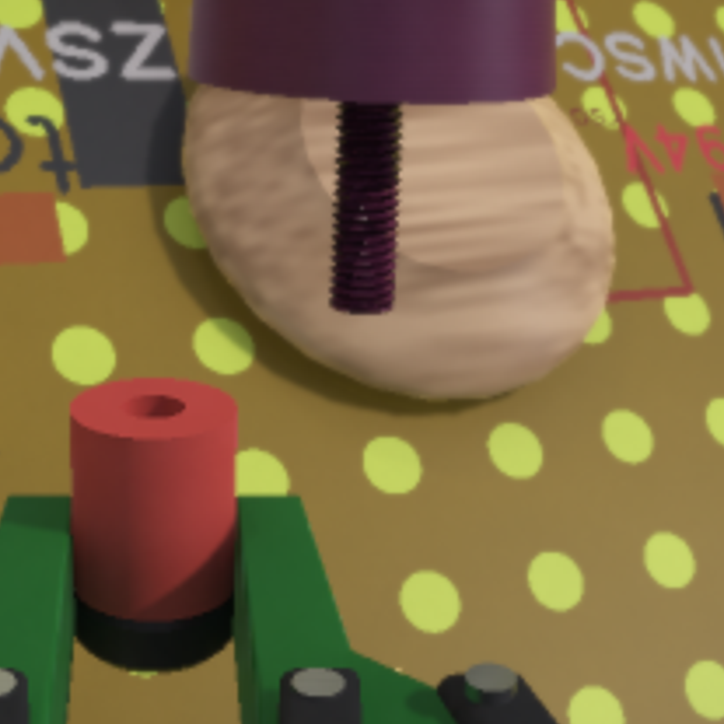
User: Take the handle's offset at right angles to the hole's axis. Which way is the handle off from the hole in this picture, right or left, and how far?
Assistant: Right, 20 mm

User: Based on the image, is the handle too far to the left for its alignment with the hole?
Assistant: No

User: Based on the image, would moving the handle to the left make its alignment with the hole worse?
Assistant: No

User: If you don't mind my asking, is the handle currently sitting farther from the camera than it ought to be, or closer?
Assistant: closer
